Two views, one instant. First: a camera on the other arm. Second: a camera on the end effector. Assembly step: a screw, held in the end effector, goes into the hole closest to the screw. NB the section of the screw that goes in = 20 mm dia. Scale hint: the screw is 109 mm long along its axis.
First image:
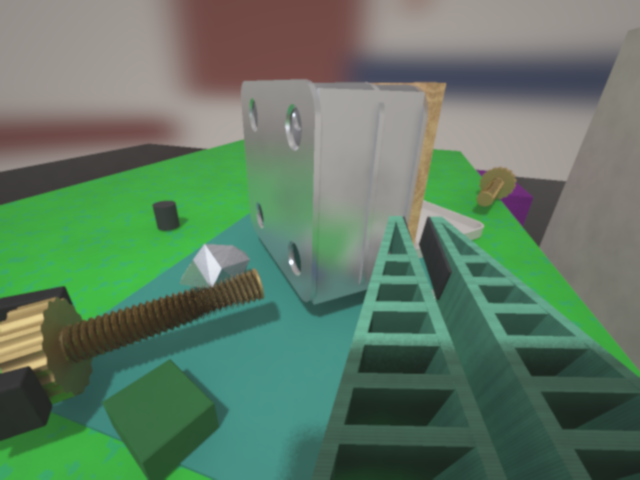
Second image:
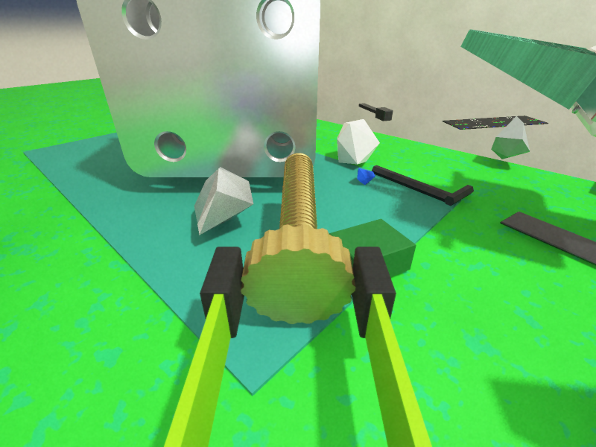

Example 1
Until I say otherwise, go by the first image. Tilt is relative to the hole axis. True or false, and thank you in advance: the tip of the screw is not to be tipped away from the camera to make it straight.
False
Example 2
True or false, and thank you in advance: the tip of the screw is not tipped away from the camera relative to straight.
True
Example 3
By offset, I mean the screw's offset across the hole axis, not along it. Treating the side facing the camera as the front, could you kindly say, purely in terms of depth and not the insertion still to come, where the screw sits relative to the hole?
In front of it
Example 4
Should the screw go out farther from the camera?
Yes
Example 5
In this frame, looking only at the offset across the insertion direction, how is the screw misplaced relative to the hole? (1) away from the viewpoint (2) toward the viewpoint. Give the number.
2
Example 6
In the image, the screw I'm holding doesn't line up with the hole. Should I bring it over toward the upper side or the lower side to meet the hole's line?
upper
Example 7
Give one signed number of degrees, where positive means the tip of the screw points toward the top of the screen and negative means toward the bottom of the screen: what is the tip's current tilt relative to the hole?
5
